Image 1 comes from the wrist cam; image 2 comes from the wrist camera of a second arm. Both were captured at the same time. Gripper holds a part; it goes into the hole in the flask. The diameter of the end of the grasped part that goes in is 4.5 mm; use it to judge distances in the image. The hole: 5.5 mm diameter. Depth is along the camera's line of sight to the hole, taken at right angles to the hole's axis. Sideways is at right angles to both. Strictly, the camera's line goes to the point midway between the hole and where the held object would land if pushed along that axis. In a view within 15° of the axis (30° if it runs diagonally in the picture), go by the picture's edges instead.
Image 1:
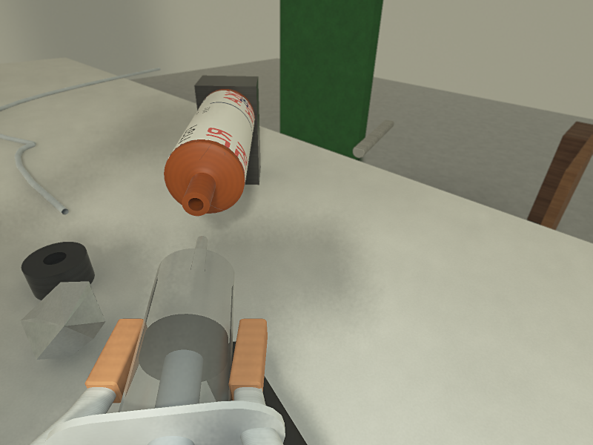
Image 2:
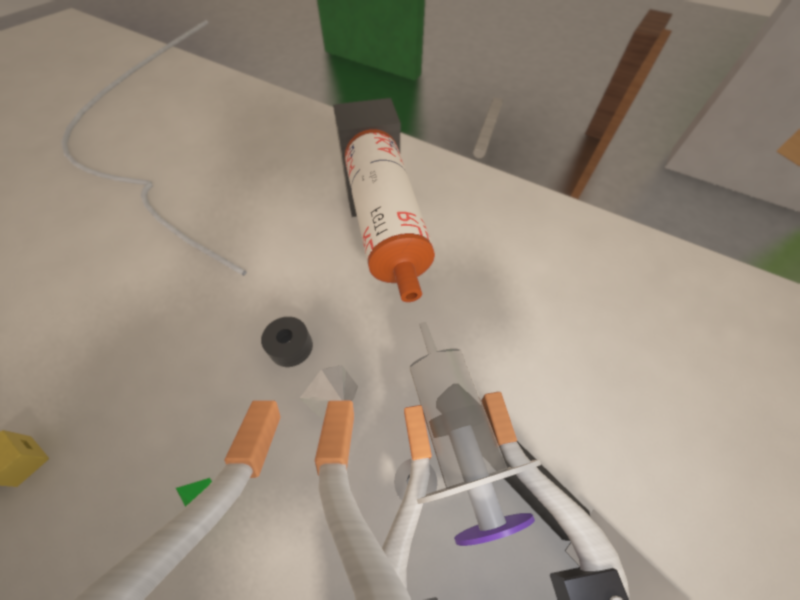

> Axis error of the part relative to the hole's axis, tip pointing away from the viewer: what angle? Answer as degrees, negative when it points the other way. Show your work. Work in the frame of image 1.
Tip at [202, 239]
50 mm back along its center line: [182, 372]
If it were straight, that would be at [166, 364]
The difference has a component of 5.7 px away from the viewer
At about 2.65 px/mm, that's 5.7 / 2.65 = 2.2 mm
Its rear end leans asin(2.2 / 50) = 3° that way, so its tip points toward the viewer
Final answer: -3
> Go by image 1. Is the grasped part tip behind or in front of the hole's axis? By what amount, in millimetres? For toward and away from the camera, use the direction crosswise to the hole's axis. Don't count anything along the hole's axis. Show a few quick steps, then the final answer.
Image 1: tip at [202, 239], hole at [195, 204]
Image 2: tip at [422, 323], hole at [411, 296]
Let g be the gap along the axis, d the offset away from image 1's camera, and s the offset to the right in image 1
s ≈ 5.9 mm
In image 1 it looks 10.9 mm out along the axis: 0.54 g + 0.84 d - 0.03 s = 10.9
In image 2 it looks 13.3 mm out along the axis: 0.84 g + 0.46 d + 0.28 s = 13.3
Solving: g = 10.3 mm, d = 6.6 mm
Final answer: behind, 6.6 mm
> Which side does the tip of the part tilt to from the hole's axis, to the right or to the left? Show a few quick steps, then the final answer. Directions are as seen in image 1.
Tip at [202, 239]
50 mm back along its center line: [182, 372]
If it were straight, that would be at [166, 364]
The difference has a component of 17.7 px to the right
At about 4.29 px/mm, that's 17.7 / 4.29 = 4.1 mm
Its rear end leans asin(4.1 / 50) = 5° that way, so its tip points to the left
Final answer: left
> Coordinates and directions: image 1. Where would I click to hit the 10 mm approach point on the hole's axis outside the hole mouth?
[190, 219]
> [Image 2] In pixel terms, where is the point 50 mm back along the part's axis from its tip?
[462, 437]
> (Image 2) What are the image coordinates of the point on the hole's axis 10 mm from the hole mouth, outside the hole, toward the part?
[417, 315]
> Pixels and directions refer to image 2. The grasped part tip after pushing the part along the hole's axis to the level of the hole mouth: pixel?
[417, 304]
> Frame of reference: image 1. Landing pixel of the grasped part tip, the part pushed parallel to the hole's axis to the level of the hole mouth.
[206, 223]
